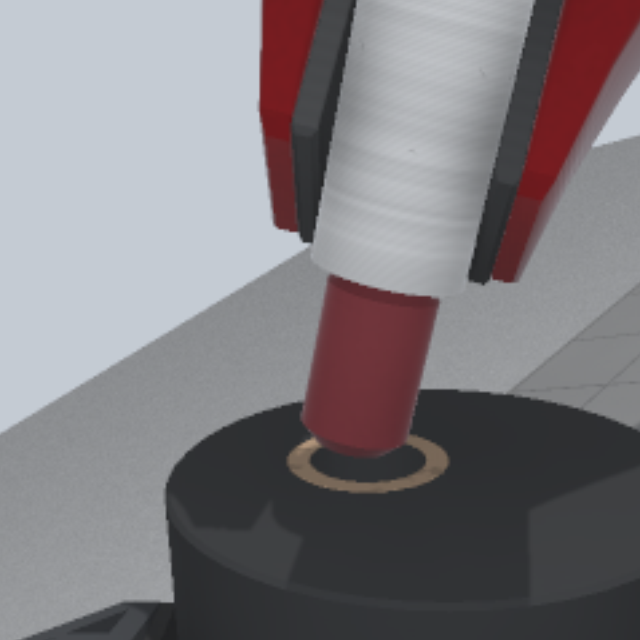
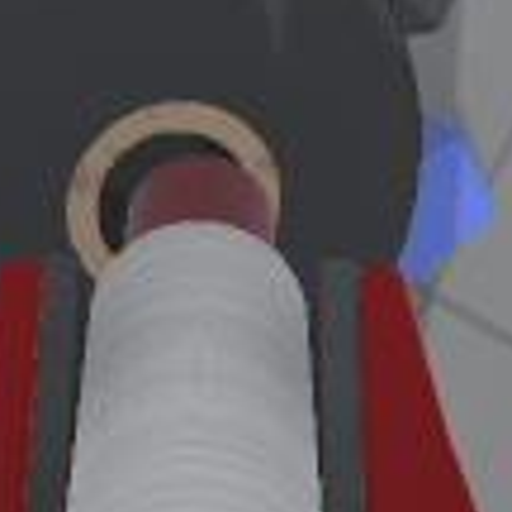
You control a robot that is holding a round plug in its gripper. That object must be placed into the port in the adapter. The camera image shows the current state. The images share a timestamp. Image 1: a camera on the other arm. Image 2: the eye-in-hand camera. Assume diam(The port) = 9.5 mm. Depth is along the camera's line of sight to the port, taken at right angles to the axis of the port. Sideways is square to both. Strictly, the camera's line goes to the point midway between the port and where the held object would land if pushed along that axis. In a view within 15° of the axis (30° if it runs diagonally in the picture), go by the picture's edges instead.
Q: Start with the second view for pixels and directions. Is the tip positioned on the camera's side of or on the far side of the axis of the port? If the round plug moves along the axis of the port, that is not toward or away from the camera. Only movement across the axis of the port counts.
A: Far side
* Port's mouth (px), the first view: (367, 459)
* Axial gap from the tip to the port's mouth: 1.4 mm
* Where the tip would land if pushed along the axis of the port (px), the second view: (196, 206)
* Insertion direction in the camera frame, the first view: [0.00, 0.88, 0.48]
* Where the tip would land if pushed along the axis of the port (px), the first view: (351, 458)
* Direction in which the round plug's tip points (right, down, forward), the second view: [0.01, -0.26, 0.96]
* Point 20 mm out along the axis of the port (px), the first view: (367, 205)
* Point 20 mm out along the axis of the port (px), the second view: (243, 350)
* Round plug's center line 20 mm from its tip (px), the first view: (405, 190)
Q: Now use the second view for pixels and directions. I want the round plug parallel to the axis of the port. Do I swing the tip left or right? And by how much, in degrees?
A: 11 deg left
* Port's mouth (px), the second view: (174, 205)
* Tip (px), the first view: (351, 442)
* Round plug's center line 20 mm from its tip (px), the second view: (197, 376)
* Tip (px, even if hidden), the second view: (200, 215)
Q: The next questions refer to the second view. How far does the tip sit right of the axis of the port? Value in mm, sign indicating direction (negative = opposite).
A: +1.2
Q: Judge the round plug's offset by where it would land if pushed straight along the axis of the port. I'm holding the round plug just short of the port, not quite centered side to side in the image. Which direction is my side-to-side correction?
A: Leftward.
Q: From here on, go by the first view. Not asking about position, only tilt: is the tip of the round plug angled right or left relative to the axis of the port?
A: Left
